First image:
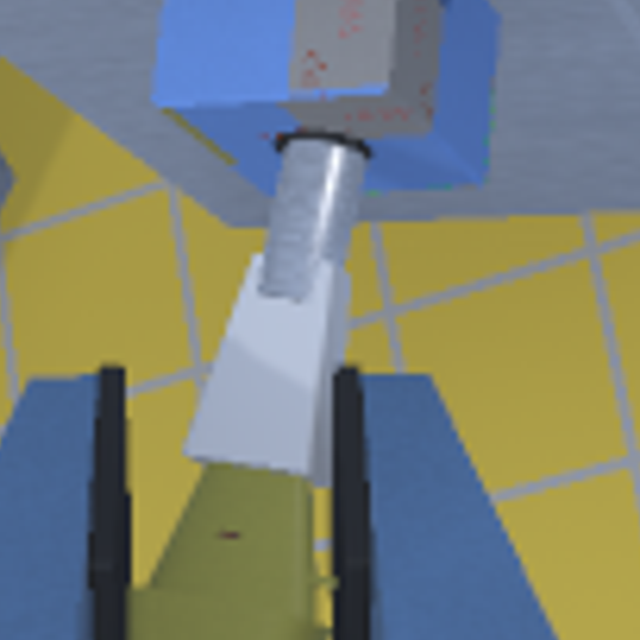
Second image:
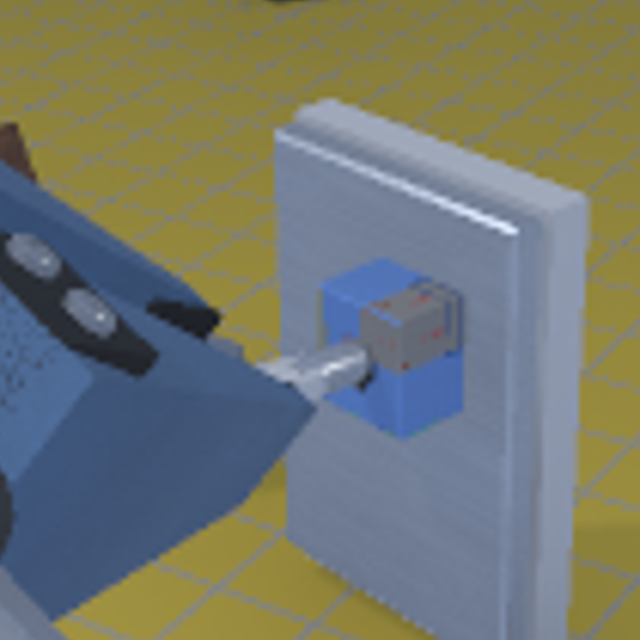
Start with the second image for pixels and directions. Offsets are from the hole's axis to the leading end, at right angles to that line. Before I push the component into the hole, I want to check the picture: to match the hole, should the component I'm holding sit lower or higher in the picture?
lower

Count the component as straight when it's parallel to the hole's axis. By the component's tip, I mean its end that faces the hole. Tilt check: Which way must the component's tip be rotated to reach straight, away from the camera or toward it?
The tip must be rotated 7° away from the camera.

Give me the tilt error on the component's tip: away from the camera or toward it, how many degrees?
Toward the camera, 7°

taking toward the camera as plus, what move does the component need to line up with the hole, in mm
-2.0 mm

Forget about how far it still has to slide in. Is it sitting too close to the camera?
Yes
